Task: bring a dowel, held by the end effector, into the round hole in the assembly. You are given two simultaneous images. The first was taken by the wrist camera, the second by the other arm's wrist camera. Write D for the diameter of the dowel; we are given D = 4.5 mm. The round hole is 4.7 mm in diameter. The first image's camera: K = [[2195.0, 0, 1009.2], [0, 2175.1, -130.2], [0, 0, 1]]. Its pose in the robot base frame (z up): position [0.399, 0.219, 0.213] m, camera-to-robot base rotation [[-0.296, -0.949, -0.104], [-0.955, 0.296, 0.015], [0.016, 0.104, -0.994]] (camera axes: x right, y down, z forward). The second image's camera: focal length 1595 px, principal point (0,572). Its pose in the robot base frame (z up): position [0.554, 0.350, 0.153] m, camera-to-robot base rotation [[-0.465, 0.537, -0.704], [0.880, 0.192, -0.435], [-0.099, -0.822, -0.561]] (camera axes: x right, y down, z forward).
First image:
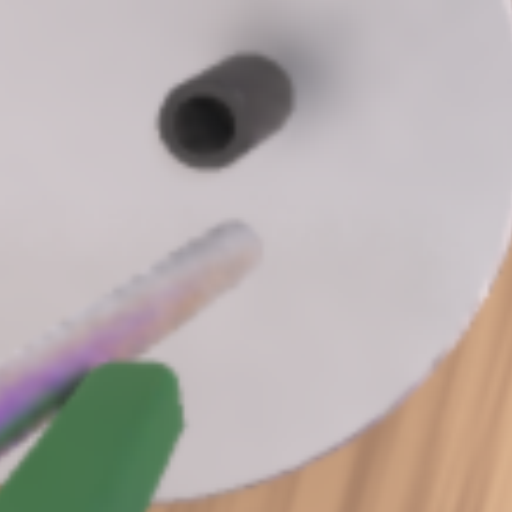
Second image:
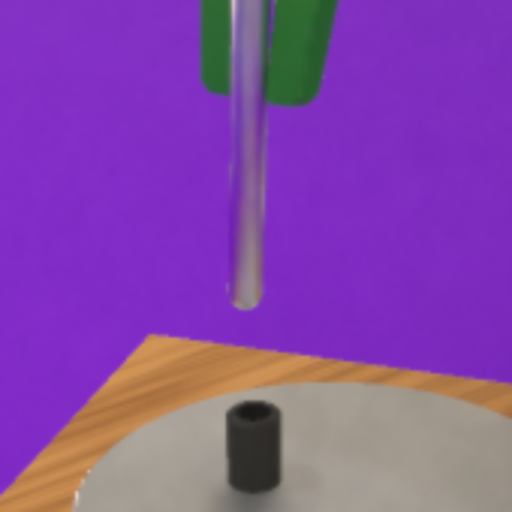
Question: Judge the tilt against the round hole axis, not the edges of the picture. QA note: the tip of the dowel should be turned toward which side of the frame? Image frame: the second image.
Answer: Right
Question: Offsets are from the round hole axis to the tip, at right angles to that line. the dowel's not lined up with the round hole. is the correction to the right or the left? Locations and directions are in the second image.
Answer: to the right
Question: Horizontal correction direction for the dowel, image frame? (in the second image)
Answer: right
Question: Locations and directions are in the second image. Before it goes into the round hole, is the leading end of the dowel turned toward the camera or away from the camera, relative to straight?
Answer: away
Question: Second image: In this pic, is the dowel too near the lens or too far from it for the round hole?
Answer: Too far
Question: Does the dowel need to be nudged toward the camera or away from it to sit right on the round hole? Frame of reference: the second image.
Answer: Toward it
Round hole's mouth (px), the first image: (204,125)
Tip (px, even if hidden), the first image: (241,244)
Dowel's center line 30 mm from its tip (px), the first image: (40,381)
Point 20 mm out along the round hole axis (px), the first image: (98,191)
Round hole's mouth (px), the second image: (253,412)
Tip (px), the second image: (245,307)
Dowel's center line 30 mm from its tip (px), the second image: (249,81)
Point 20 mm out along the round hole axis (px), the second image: (252,268)
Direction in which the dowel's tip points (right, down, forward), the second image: [0.07, 0.80, 0.60]
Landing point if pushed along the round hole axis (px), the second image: (246,380)
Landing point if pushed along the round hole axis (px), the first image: (288,205)
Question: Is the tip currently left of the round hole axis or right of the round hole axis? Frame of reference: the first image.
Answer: Right
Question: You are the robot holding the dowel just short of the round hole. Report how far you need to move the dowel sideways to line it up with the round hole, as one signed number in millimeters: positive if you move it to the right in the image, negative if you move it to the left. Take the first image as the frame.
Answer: -6.1 mm
